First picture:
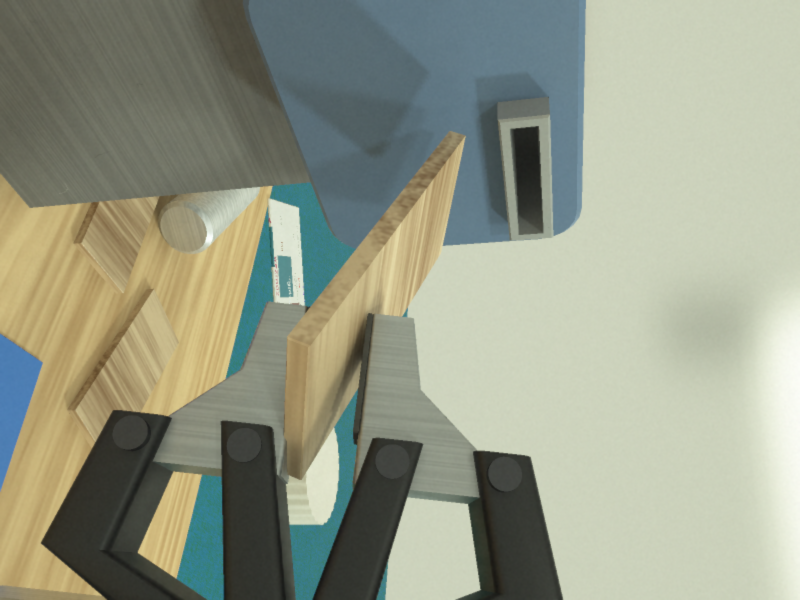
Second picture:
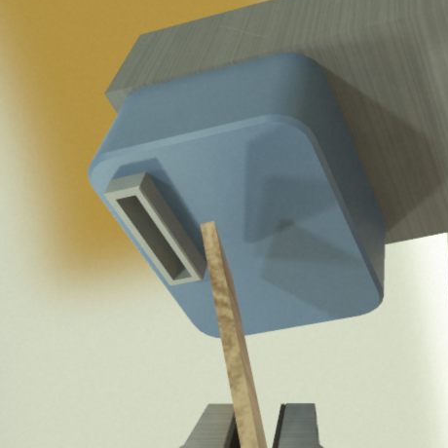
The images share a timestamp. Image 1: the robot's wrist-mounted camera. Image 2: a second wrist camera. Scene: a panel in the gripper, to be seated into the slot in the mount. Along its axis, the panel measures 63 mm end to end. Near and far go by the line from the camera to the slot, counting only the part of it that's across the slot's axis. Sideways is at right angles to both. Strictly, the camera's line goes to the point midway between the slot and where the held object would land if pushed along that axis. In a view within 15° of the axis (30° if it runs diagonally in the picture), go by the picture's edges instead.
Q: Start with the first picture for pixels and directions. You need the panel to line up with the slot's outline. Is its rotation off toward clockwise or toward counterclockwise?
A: It's off toward clockwise.

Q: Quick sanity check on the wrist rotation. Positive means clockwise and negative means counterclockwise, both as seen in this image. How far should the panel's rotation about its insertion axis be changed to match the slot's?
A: -15°

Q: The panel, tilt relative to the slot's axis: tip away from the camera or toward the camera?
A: Away

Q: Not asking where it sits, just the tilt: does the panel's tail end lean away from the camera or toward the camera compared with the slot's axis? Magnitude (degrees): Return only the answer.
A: 17° toward

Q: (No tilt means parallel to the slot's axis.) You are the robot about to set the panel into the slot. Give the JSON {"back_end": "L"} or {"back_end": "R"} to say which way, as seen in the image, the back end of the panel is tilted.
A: {"back_end": "L"}

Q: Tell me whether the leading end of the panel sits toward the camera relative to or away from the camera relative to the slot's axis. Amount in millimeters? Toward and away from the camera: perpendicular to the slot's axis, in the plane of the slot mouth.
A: 2 mm toward

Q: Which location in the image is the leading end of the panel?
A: [445, 195]

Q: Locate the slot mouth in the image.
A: [528, 185]

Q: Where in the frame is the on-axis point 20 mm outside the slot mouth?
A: [531, 261]

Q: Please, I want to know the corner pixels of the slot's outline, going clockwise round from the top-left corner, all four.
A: [509, 128], [539, 125], [543, 233], [518, 235]

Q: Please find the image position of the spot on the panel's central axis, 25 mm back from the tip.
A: [399, 262]

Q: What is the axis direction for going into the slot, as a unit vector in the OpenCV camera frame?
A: [0.07, -0.80, 0.59]

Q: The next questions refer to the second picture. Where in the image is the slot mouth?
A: [155, 240]

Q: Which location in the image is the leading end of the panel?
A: [217, 252]

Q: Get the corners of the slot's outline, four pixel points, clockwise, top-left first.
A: [115, 199], [135, 195], [192, 276], [173, 280]

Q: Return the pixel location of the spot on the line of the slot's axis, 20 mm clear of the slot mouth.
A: [131, 303]

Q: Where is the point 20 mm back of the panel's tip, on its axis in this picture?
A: [231, 326]

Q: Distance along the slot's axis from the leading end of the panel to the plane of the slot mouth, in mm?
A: 5 mm

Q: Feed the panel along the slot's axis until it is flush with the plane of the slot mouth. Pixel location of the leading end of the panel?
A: [221, 238]

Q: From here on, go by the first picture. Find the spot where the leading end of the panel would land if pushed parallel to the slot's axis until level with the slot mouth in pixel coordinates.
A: [446, 178]

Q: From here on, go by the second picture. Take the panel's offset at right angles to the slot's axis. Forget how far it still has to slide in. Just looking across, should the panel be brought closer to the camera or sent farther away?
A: farther away

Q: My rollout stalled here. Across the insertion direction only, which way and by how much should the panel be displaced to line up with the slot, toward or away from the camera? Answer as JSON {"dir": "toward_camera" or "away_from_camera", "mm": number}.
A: {"dir": "away_from_camera", "mm": 7}

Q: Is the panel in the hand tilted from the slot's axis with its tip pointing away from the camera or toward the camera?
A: Toward

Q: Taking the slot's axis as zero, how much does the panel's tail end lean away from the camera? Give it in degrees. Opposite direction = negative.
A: 5
